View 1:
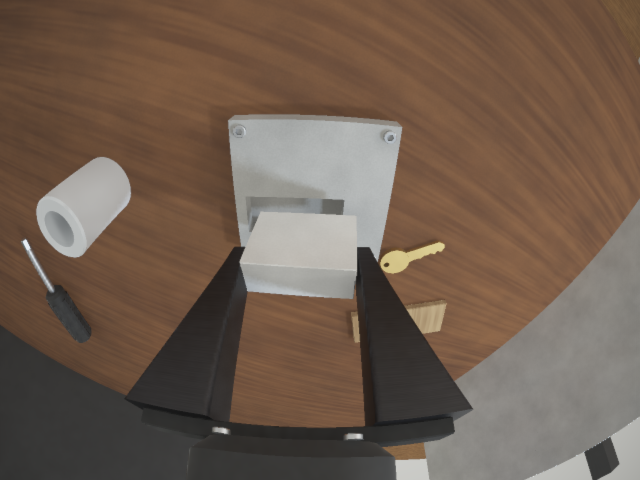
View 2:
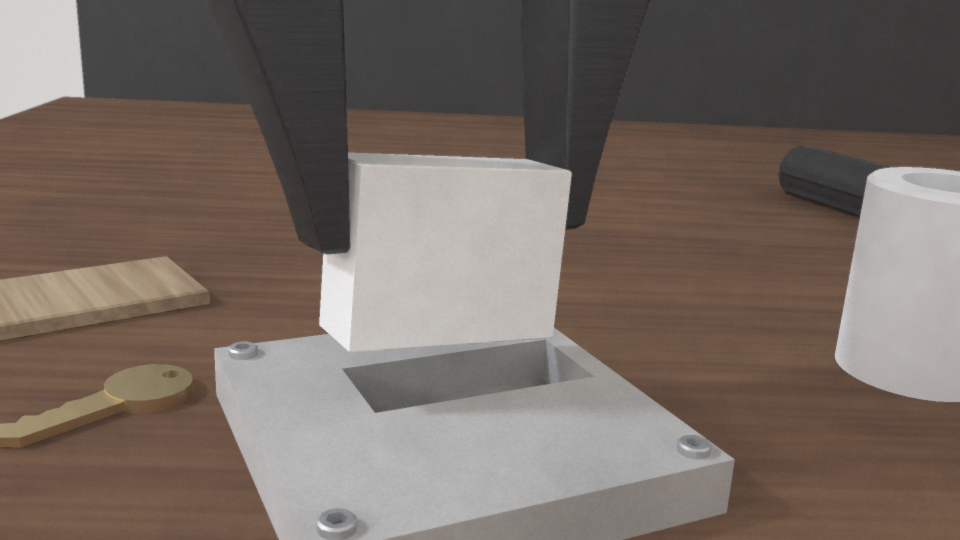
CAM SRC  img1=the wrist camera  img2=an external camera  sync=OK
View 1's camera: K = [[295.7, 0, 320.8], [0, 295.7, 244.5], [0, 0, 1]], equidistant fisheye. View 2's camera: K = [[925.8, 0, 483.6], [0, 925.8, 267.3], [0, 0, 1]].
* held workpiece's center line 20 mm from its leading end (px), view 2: [445, 243]
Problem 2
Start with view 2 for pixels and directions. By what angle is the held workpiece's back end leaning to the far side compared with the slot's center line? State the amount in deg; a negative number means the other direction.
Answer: 6
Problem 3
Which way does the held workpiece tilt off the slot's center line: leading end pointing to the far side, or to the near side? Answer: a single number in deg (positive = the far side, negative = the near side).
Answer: -6
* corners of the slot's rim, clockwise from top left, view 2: [341, 368], [545, 339], [594, 376], [375, 413]
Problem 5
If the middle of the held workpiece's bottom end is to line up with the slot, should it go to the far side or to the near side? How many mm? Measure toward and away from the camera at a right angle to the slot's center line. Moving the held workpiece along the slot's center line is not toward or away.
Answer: 3.4 mm to the far side
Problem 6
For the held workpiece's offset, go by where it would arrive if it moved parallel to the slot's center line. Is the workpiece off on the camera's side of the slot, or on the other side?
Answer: the camera's side
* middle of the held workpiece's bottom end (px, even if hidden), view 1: [308, 227]
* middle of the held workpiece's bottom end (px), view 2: [438, 332]
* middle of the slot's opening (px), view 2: [468, 372]
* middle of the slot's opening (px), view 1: [294, 216]
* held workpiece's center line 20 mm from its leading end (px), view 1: [303, 254]
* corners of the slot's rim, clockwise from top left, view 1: [245, 196], [344, 199], [340, 235], [249, 231]
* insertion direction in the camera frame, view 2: [-0.05, 0.95, 0.31]
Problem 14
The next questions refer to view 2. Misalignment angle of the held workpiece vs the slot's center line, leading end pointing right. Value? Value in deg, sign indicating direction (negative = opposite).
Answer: -3
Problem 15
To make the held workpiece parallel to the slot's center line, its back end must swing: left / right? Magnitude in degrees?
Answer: 3° left
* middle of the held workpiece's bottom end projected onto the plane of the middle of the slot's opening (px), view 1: [309, 216]
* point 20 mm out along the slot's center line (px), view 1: [291, 237]
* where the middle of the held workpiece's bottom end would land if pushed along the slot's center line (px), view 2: [436, 377]
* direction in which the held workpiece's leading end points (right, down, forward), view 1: [0.09, -0.65, 0.76]
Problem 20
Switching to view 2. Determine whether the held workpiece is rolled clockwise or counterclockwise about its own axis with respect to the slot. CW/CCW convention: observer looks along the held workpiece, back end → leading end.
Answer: counterclockwise
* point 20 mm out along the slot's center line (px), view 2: [472, 288]
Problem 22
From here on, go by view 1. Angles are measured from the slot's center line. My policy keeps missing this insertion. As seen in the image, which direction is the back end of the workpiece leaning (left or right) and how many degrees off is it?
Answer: Left, 4 degrees
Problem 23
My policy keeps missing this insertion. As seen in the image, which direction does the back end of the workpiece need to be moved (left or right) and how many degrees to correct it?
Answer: Right, 4 degrees
